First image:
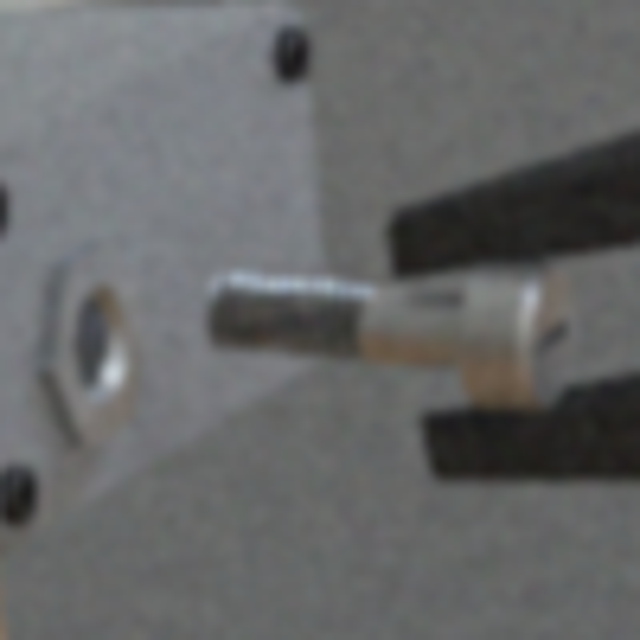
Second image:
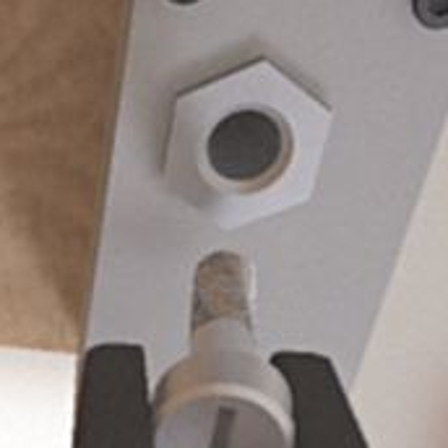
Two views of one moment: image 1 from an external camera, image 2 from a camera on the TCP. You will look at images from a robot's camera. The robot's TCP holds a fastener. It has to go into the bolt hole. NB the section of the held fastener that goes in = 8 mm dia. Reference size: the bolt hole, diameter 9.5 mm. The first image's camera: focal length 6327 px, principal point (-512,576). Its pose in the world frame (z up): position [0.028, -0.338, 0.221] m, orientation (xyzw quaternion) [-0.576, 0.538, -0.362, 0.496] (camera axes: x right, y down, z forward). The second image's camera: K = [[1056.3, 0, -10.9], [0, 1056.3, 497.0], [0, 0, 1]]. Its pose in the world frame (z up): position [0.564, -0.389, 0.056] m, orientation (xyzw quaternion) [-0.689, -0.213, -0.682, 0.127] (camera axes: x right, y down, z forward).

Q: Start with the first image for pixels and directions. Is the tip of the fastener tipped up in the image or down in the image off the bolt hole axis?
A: up

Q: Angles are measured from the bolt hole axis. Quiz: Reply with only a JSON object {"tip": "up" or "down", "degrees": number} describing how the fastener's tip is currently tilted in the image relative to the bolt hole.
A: {"tip": "up", "degrees": 3.8}

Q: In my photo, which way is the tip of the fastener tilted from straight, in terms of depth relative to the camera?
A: Toward the camera

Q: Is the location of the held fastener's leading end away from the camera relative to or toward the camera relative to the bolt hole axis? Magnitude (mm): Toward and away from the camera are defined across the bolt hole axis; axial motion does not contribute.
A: away, 14 mm

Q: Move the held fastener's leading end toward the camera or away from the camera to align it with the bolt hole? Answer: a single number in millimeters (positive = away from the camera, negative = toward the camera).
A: -14
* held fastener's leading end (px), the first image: (218,312)
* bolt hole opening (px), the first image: (100,343)
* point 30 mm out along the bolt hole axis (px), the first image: (372,345)
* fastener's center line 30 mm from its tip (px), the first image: (492,333)
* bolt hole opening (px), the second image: (244,150)
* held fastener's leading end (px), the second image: (224,275)
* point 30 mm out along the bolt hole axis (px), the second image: (266,264)
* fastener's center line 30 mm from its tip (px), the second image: (220,411)
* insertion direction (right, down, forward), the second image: [0.10, -0.65, 0.75]
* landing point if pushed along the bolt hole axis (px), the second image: (220,251)
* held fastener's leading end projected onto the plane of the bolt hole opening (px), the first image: (158,312)

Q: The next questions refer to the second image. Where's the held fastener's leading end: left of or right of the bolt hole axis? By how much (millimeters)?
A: left, 5 mm

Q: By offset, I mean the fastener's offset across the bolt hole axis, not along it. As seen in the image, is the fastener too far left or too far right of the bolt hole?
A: Too far left

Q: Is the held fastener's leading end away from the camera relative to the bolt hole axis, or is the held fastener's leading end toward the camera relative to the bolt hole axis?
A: away

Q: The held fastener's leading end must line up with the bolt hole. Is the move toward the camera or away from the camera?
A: toward

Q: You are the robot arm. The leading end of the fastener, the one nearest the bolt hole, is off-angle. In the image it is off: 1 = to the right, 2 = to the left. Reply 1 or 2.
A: 1

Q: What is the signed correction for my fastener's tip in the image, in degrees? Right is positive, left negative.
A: -4.3°
